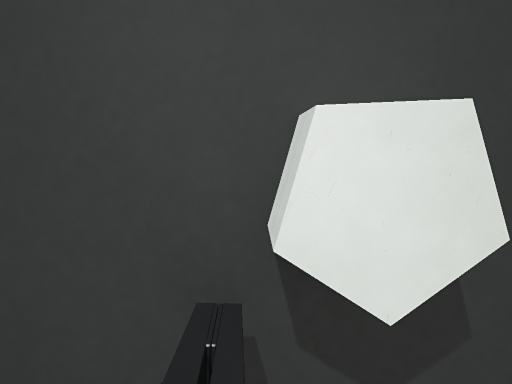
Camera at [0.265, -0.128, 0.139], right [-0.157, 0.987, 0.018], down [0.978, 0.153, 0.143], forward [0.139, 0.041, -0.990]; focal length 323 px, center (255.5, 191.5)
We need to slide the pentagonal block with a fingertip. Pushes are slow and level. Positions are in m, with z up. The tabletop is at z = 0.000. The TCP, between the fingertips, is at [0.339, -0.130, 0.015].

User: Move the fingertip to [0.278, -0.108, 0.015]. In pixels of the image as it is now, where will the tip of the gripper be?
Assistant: [296, 186]

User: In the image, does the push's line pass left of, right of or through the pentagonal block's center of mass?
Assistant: Left of it

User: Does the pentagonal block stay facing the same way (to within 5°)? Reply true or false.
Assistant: false
